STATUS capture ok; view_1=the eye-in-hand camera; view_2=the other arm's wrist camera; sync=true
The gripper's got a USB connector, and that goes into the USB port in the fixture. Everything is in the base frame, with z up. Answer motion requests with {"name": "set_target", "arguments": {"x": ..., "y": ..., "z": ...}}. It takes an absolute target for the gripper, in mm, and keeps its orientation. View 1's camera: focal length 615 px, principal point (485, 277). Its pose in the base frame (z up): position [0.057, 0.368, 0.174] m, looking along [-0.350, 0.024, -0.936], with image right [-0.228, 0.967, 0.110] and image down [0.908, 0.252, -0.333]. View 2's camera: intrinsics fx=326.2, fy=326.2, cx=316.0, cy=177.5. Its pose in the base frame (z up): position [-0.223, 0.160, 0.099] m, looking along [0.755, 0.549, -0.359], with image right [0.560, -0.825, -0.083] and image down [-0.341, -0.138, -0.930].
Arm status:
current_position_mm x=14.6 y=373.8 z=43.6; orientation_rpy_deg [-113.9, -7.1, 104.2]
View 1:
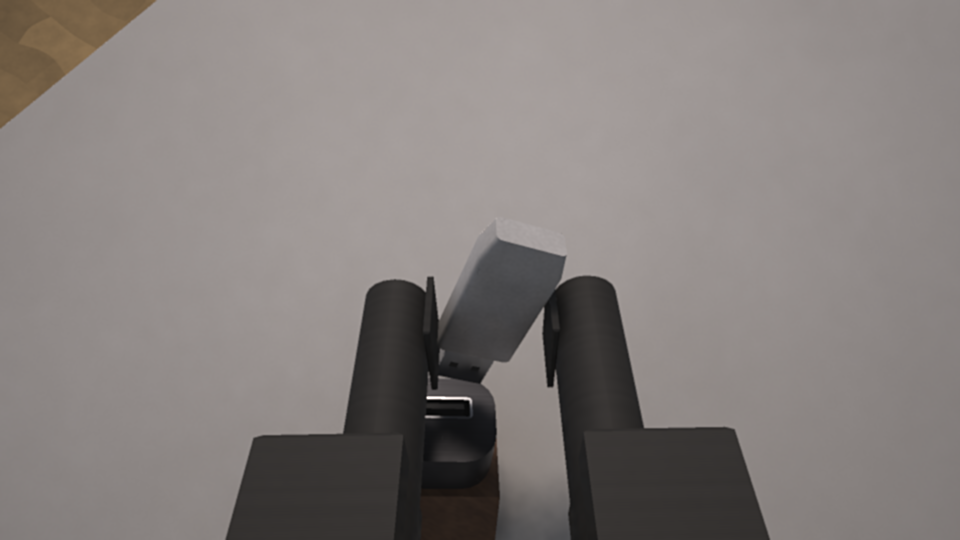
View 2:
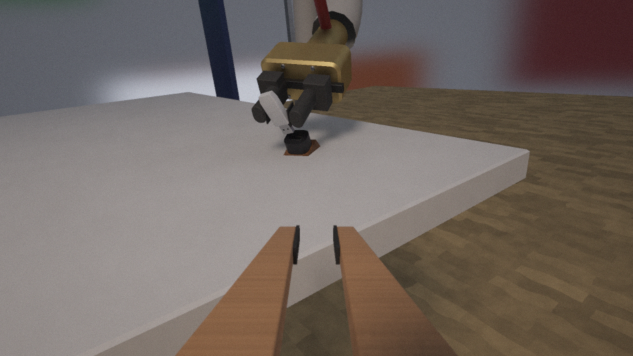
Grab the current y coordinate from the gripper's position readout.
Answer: 373.8 mm
